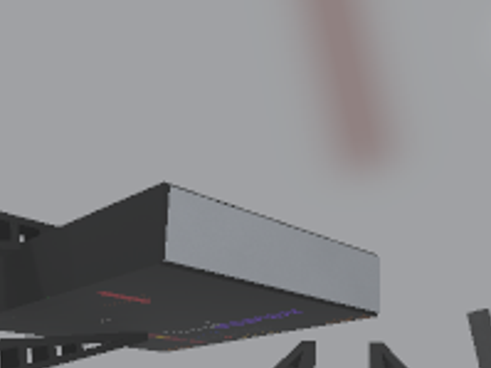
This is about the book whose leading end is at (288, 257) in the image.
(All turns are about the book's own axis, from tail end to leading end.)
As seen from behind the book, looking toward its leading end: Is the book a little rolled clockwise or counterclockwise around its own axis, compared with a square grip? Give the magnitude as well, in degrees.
counterclockwise, 11°

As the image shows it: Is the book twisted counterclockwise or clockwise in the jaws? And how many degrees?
clockwise, 11°

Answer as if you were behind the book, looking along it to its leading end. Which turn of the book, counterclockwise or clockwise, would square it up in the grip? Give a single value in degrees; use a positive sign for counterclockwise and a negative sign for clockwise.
-11

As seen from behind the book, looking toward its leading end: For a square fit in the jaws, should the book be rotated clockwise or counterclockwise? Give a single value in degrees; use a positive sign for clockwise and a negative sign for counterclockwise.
11
